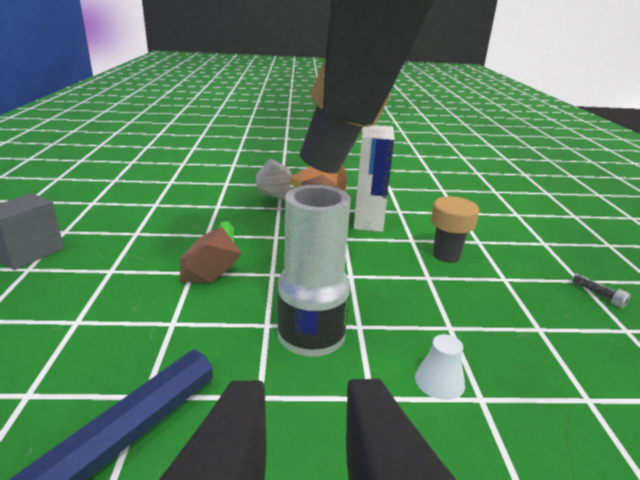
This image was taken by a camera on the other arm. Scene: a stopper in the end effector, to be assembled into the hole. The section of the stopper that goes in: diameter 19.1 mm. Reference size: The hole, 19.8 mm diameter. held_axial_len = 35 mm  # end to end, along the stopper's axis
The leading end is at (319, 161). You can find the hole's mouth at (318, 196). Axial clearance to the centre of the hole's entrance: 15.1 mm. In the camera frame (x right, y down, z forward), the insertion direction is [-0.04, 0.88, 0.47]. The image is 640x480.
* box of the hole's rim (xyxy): [293, 187, 342, 206]
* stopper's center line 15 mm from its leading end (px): (334, 127)
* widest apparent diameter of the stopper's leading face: 44 px
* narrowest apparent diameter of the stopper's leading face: 17 px
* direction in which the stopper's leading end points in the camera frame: [-0.38, 0.77, 0.51]
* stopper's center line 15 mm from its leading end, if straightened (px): (321, 123)
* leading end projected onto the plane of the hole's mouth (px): (317, 196)
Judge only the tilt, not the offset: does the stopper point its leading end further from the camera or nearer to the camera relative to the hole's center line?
further
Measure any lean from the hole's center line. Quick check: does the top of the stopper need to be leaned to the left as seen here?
Yes.
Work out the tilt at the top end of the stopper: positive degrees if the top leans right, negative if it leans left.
+20.1°
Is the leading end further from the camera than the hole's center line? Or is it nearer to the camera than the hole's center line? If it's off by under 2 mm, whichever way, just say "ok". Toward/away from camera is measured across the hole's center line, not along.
ok
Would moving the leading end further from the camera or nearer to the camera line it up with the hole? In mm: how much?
0.0 mm
